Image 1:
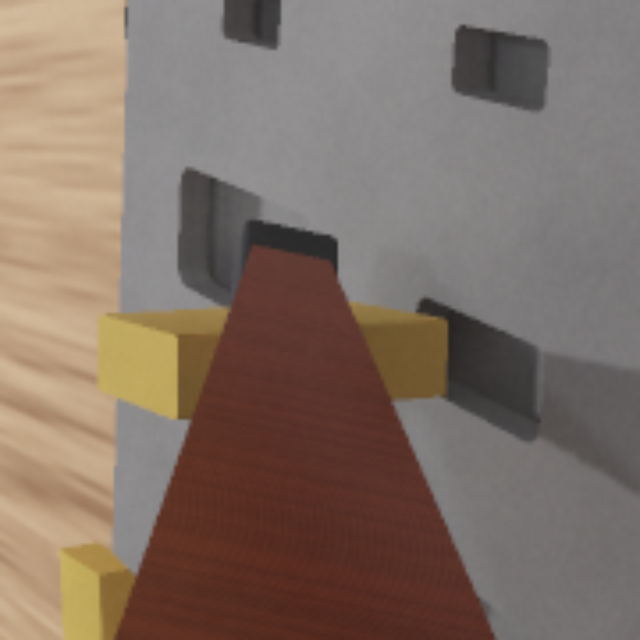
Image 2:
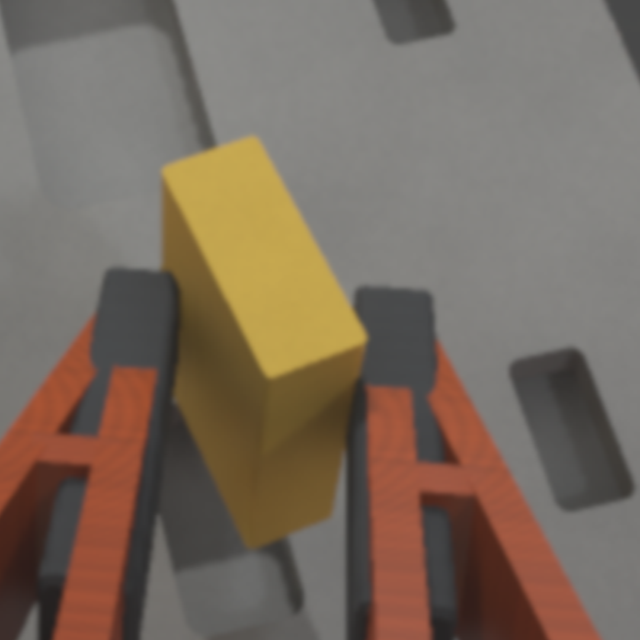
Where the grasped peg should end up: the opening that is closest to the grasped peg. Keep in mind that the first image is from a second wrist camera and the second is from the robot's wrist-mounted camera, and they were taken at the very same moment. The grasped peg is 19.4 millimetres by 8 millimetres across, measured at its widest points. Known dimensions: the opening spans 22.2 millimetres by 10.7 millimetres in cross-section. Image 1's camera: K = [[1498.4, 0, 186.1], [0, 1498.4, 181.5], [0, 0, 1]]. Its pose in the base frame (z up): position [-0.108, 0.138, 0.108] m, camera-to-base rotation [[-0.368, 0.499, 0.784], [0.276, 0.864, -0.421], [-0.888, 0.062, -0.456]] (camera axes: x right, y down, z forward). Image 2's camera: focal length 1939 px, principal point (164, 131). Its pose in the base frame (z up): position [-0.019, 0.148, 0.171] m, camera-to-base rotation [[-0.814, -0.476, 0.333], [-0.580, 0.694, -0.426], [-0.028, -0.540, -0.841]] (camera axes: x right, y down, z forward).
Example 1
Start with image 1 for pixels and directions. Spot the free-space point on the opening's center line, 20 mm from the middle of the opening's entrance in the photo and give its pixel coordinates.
(320, 389)
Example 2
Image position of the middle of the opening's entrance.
(474, 366)
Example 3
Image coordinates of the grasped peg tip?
(393, 346)
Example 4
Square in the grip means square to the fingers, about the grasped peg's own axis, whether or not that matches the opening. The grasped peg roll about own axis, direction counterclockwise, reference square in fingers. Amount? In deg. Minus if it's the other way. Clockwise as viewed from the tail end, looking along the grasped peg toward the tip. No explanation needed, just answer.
+28.1
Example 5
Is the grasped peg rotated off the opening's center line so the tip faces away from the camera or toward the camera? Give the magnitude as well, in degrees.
0.7 degrees toward
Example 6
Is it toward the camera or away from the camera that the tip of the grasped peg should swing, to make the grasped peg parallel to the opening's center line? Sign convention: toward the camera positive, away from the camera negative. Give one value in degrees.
-0.7
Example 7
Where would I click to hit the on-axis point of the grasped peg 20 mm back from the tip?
(229, 357)
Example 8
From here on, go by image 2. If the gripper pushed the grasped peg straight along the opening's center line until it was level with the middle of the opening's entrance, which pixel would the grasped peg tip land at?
(243, 478)
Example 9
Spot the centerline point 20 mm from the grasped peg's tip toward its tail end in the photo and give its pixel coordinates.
(254, 322)
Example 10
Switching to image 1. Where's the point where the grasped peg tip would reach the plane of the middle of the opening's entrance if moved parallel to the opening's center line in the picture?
(463, 336)
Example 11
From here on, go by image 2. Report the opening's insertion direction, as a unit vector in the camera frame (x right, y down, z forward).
[0.03, 0.54, 0.84]
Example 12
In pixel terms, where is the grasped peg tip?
(243, 436)
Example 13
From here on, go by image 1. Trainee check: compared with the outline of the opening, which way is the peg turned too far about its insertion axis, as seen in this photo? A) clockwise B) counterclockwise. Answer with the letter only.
B
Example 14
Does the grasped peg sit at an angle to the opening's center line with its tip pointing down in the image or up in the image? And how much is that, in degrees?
3.1 degrees down
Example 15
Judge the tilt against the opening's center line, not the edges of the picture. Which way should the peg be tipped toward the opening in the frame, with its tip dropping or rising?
rising
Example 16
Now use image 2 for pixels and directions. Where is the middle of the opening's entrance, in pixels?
(219, 509)
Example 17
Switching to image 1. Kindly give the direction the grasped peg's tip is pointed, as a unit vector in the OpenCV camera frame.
[0.90, -0.01, 0.44]
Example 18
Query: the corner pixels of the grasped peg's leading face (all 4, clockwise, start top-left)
(345, 300), (447, 319), (446, 397), (345, 370)
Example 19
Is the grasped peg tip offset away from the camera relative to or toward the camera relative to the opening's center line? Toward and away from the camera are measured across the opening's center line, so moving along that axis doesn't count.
away
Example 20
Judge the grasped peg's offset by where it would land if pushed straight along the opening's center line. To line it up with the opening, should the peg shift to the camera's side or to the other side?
the camera's side
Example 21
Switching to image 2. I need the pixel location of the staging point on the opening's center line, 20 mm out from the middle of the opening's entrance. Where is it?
(218, 416)
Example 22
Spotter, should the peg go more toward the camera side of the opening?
Yes
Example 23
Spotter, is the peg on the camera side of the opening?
No
